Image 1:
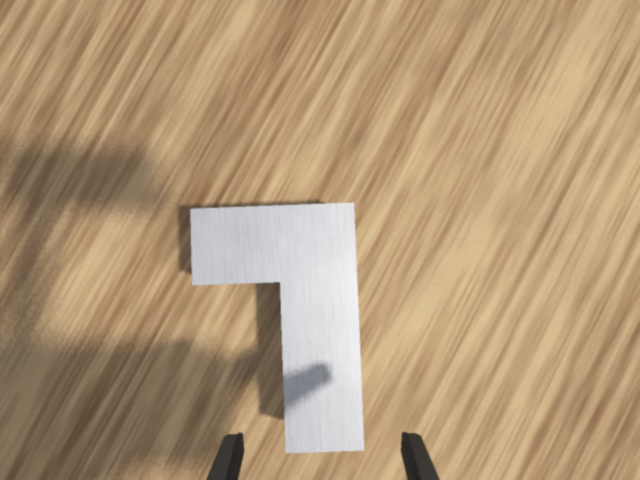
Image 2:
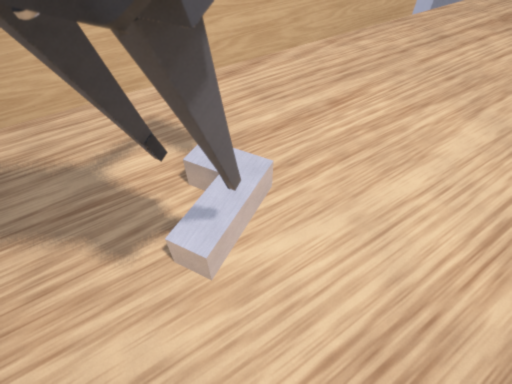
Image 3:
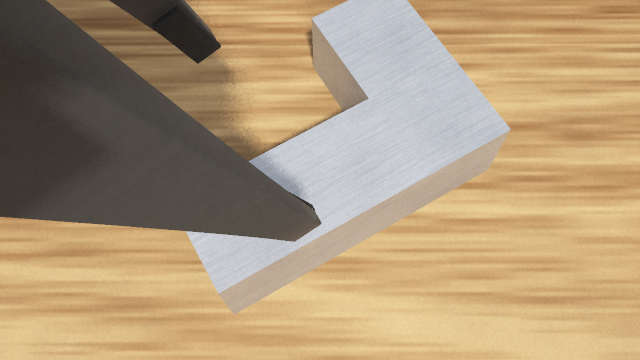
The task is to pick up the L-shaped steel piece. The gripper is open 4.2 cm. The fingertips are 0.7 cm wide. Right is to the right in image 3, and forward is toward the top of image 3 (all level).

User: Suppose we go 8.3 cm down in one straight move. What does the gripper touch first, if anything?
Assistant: The table
